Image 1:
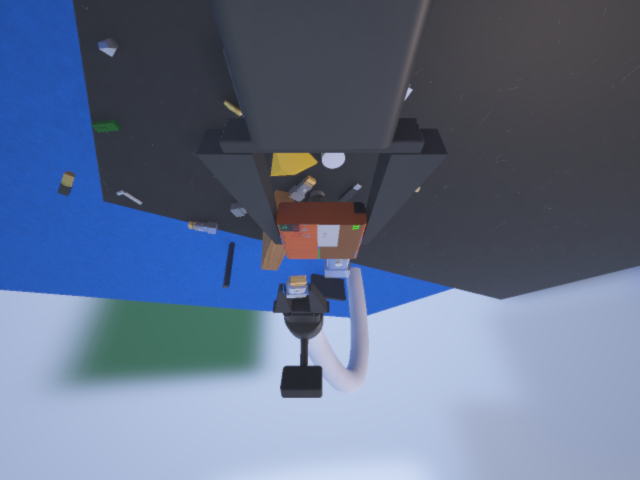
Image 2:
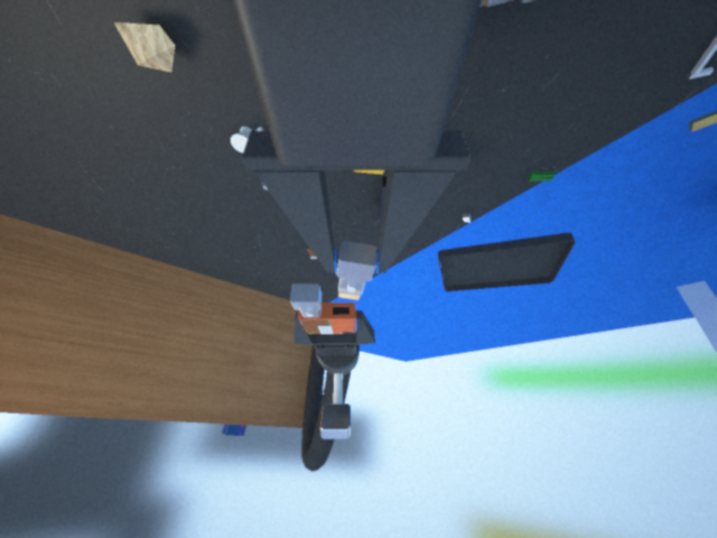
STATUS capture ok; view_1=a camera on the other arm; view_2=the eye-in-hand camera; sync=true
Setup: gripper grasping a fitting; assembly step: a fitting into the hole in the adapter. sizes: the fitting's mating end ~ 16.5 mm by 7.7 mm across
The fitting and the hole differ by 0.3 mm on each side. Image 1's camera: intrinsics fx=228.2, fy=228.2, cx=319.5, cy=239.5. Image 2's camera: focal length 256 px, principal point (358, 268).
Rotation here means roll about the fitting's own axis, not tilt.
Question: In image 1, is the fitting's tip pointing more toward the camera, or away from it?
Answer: Toward
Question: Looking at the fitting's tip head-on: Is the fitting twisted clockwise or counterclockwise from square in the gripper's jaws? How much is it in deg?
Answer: Counterclockwise, 6 deg
